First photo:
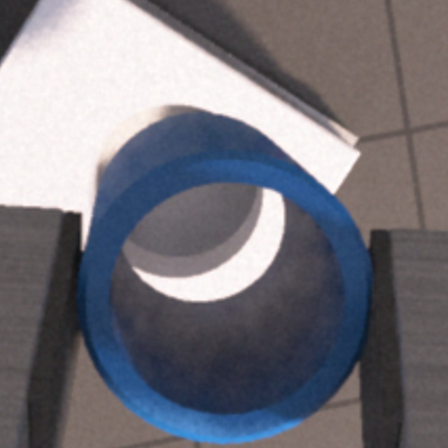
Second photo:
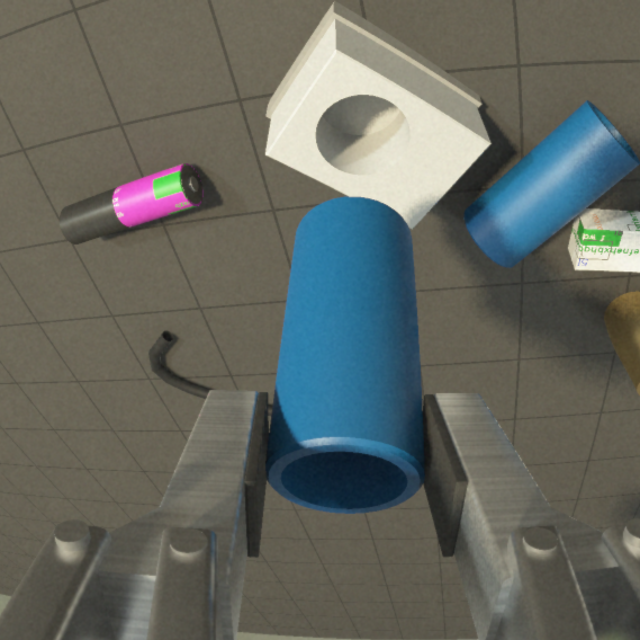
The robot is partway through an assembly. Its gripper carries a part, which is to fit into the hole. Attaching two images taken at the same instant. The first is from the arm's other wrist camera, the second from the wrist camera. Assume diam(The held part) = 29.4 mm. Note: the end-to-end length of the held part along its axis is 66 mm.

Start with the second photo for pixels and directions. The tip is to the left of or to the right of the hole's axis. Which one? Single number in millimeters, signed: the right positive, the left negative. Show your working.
Tip at [353, 243], hole at [362, 136]
Gap along the axis ≈ 49.7 mm
Pushed straight in, it lands at [349, 140]
Its miss has a component of 13.6 px to the left
Scale that way ≈ 3.2 px/mm
Offset = 13.6 / 3.2 = 4.2 mm
Final answer: -4.2
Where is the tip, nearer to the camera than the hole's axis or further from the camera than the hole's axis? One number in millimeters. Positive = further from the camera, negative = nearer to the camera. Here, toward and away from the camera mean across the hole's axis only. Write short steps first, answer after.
Tip at [353, 243], hole at [362, 136]
Gap along the axis ≈ 49.7 mm
Pushed straight in, it lands at [349, 140]
Its miss has a component of 3.7 px further from the camera
Scale that way ≈ 2.71 px/mm
Offset = 3.7 / 2.71 = 1.4 mm
Final answer: +1.4
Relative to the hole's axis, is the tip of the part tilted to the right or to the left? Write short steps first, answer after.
Tip at [353, 243]
50 mm back along its center line: [347, 411]
If it were straight, that would be at [357, 411]
The difference has a component of 10.4 px to the left
At about 5.08 px/mm, that's 10.4 / 5.08 = 2.0 mm
Its tail end leans asin(2.0 / 50) = 2° that way, so its tip points to the right
Final answer: Right
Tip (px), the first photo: [200, 218]
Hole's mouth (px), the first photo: [176, 192]
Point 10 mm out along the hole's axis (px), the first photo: [175, 198]
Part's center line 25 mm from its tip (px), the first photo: [208, 243]
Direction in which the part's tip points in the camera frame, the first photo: [-0.11, -0.14, 0.98]
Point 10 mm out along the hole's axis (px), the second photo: [364, 153]
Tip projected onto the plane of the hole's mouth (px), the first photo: [200, 182]
